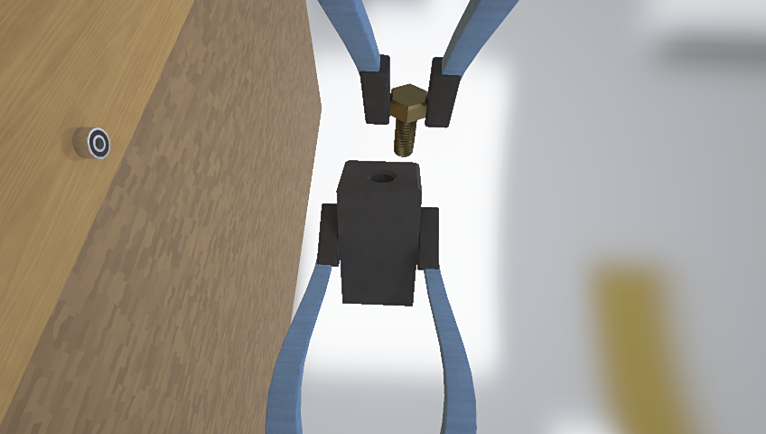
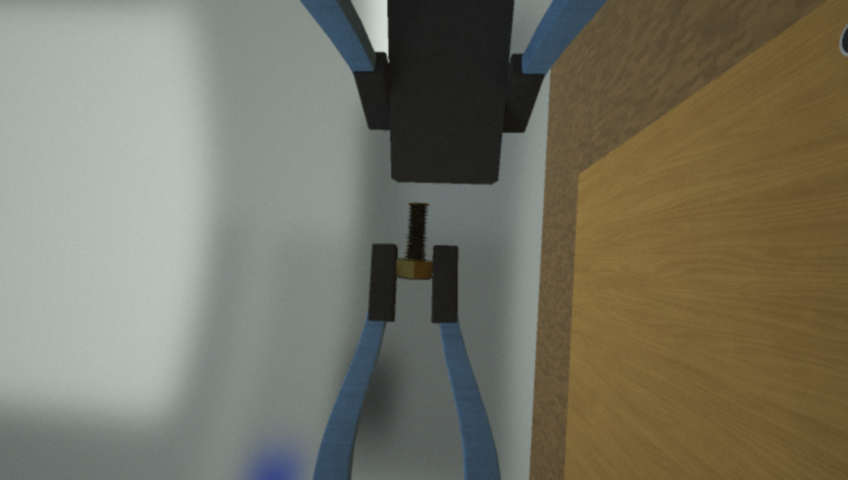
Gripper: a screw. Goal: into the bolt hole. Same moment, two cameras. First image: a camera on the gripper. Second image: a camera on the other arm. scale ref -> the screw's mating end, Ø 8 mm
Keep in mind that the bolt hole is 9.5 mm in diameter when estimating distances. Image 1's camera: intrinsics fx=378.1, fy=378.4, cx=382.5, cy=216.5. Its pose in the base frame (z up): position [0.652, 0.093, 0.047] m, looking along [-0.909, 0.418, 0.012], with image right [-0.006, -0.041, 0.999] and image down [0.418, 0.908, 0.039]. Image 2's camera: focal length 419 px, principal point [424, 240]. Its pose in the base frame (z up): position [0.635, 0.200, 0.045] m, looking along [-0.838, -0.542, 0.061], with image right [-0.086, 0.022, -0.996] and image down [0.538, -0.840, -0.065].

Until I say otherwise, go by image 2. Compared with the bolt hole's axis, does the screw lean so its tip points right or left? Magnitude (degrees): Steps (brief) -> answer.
Tip at [418, 203]
20 mm back along its center line: [415, 259]
If it were straight, that would be at [418, 253]
The difference has a component of 2.5 px left
At about 2.76 px/mm, that's 2.5 / 2.76 = 0.9 mm
Its back end leans asin(0.9 / 20) = 3° that way, so its tip points right
=> Right, 3°
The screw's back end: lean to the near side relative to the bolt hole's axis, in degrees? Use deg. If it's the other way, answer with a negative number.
23
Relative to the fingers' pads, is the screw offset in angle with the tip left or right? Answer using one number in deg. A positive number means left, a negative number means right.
-2
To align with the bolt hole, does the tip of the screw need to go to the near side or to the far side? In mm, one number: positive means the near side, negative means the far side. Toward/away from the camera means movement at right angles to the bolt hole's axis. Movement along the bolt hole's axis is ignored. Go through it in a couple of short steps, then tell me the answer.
Image 2: tip at [418, 203], bolt hole at [442, 175]
Image 1: tip at [403, 150], bolt hole at [382, 175]
Let g be the gap along the axis, d the offset away from image 2's camera, and s the offset to the right in image 2
s ≈ -8.1 mm
In image 2 it looks 9.8 mm out along the axis: 0.96 g - 0.29 d - 0.01 s = 9.8
In image 1 it looks 10.0 mm out along the axis: 0.9 g + 0.43 d + 0.03 s = 10.0
Solving: g = 10.6 mm, d = 1.6 mm
=> 1.6
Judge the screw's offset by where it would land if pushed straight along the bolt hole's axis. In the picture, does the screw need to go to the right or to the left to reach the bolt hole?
It needs to go to the right.
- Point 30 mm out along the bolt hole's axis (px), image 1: [383, 101]
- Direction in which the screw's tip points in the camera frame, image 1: [-0.03, 0.57, 0.82]
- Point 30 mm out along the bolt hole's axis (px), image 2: [440, 254]
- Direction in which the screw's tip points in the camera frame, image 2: [0.06, -1.00, -0.04]
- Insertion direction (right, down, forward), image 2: [0.01, -0.90, -0.43]
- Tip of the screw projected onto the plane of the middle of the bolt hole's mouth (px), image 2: [418, 173]
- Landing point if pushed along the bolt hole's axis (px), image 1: [402, 175]
